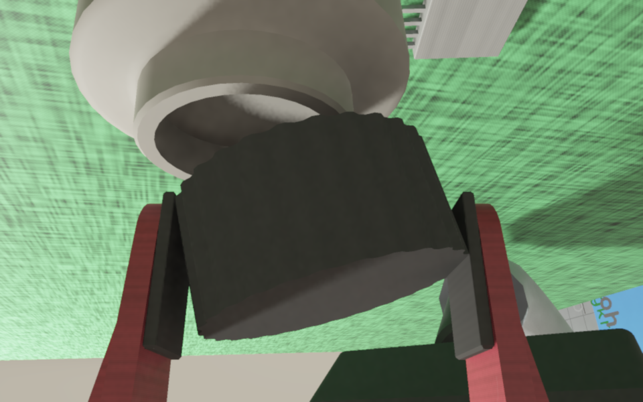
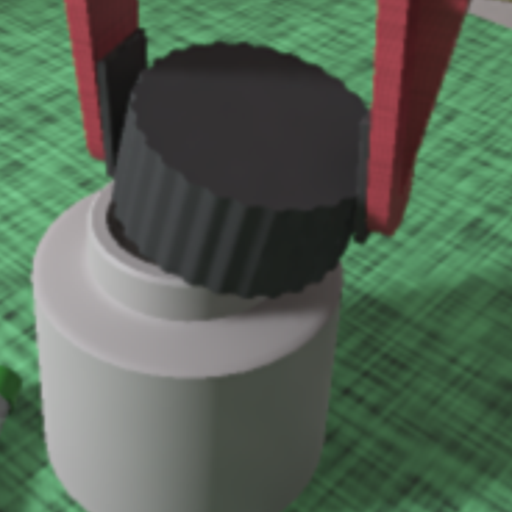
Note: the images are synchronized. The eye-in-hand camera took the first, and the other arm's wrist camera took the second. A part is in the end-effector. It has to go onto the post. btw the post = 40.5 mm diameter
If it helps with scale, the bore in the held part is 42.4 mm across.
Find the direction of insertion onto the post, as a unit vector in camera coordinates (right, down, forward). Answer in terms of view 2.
[-0.03, 0.83, 0.56]

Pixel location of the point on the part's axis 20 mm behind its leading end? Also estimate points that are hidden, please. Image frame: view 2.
(256, 127)

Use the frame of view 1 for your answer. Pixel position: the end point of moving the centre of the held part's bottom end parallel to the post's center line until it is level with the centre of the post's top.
(301, 149)

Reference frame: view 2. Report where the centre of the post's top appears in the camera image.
(189, 215)

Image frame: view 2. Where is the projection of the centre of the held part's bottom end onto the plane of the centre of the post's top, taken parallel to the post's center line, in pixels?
(230, 236)

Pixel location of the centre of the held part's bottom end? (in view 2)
(232, 205)

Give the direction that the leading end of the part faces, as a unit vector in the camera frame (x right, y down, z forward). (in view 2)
[-0.21, 0.75, 0.63]

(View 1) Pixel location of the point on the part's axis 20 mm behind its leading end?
(332, 288)

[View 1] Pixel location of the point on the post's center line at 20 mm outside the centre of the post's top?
(247, 249)

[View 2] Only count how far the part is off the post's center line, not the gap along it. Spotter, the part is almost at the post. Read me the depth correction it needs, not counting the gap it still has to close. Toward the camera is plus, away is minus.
-6 mm

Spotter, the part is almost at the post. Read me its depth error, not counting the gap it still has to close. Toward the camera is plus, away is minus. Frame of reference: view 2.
+6 mm

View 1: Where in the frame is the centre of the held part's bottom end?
(303, 185)

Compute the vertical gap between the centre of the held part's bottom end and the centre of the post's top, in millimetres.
7 mm

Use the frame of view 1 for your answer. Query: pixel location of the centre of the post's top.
(247, 146)

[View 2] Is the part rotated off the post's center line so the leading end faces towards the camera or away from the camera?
away

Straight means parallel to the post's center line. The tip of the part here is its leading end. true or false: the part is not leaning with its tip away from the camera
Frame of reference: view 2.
false

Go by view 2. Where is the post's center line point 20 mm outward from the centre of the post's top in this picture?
(191, 132)

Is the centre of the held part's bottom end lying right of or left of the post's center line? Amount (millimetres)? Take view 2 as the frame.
right, 8 mm
